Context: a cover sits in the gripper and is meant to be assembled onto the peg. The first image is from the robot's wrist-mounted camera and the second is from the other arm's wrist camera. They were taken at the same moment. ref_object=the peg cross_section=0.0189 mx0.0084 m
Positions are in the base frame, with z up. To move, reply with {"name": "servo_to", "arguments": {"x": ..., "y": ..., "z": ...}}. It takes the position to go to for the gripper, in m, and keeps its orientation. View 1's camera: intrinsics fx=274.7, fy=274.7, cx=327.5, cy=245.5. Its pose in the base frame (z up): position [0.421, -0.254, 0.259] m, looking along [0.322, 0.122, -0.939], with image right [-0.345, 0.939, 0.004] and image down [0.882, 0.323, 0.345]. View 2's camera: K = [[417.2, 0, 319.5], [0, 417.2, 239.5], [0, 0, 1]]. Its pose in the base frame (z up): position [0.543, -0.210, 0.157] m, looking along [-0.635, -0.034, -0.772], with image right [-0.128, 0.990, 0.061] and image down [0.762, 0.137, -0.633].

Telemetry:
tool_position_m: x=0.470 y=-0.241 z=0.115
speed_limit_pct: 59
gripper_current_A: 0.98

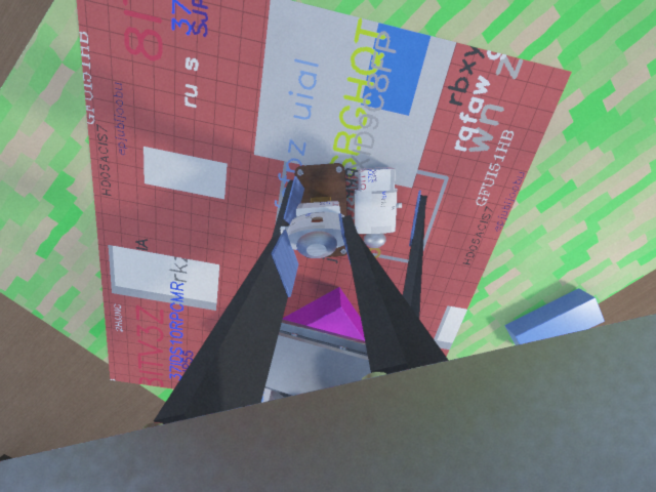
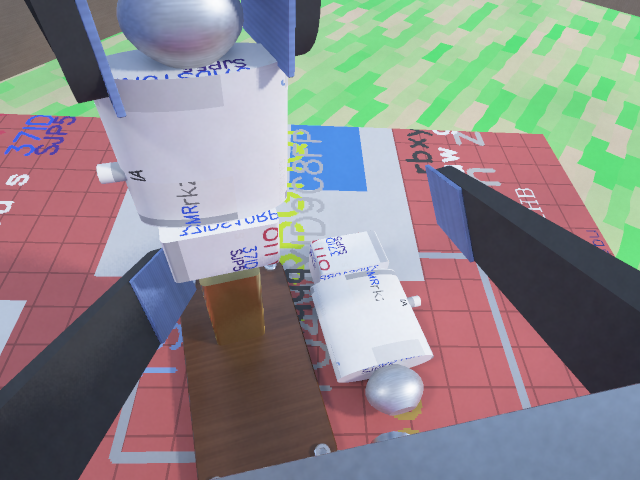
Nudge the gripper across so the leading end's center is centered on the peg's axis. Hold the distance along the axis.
{"name": "servo_to", "arguments": {"x": 0.470, "y": -0.241, "z": 0.115}}
